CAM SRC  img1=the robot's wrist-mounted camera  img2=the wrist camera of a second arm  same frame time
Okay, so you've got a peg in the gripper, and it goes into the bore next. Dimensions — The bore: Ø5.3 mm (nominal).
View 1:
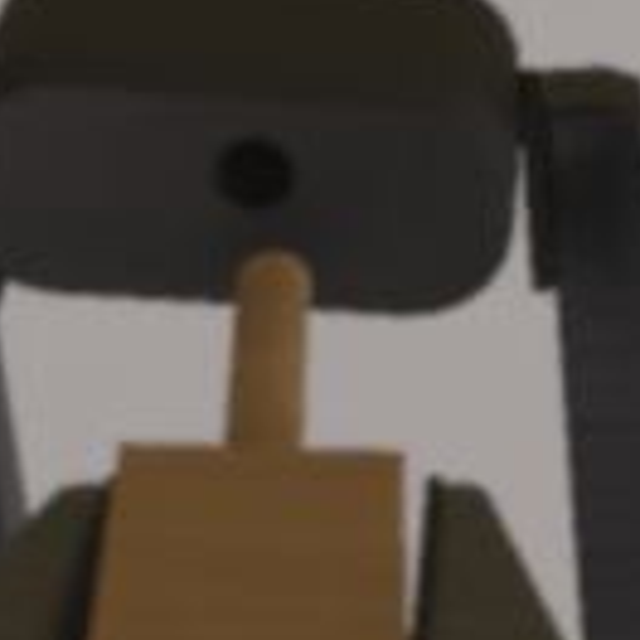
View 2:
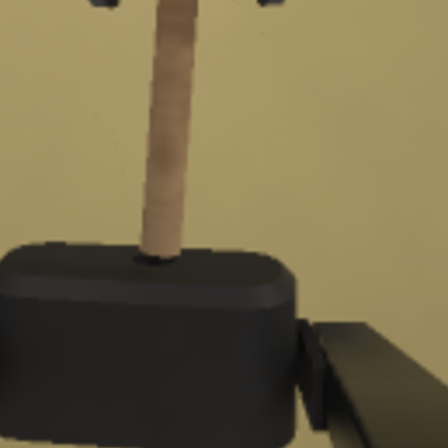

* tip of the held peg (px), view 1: (273,282)
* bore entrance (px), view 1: (254,174)
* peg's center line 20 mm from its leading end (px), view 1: (262,460)
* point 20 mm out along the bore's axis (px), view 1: (219,339)
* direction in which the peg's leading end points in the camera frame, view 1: [-0.08, -0.35, 0.93]
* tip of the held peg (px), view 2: (160,250)
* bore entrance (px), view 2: (153,259)
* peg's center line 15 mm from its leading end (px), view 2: (169,118)
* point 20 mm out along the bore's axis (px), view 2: (155,91)
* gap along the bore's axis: 2.8 mm
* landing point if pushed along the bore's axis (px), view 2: (160,275)
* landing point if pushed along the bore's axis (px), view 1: (277,260)
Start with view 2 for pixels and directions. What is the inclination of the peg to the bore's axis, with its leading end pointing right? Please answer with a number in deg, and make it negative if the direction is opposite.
-3
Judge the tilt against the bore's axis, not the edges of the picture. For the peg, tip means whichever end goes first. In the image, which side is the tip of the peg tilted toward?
Left
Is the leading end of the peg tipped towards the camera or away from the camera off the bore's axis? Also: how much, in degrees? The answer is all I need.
0°
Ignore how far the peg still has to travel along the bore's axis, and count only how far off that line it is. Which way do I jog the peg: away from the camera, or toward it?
away
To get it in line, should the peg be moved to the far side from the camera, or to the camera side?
To the far side from the camera, 6.4 mm.
